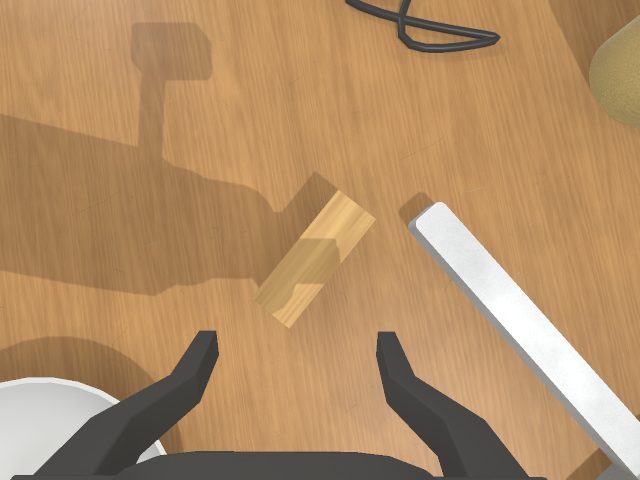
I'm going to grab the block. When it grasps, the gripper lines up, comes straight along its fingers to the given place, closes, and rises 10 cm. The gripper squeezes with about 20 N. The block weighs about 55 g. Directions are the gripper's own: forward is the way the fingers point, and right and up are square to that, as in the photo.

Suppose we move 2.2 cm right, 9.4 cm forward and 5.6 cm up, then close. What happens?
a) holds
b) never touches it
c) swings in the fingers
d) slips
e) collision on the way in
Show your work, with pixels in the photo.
Open fingertips: (287, 165) and (395, 165)
Their height above the table: 3.9 cm
Way in: clear.
Between the pads: nothing. They close 0.7 cm to the side of it.
Answer: b

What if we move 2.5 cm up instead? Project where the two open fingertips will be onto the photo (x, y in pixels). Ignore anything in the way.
(211, 287) and (381, 288)

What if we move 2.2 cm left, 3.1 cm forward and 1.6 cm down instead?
(193, 330) and (322, 331)

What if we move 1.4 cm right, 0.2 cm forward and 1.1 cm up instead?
(251, 317) and (412, 318)
